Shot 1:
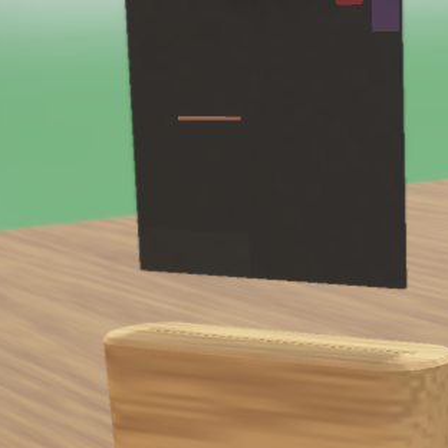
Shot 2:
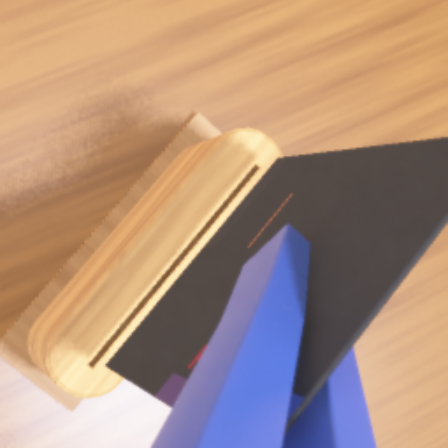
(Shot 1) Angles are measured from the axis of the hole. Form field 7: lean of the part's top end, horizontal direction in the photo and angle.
Right, 2.3°
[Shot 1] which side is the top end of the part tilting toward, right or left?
right
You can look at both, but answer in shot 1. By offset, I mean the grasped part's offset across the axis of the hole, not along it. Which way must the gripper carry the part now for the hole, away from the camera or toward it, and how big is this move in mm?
Toward the camera, 1 mm.
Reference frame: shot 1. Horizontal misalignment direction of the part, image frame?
left
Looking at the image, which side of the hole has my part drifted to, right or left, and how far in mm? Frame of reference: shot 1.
Left, 1 mm
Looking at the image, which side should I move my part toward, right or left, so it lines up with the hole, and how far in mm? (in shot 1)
Right, 1 mm
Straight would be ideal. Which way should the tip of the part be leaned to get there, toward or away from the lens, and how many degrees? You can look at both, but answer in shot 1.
Away from the lens, 2.5°
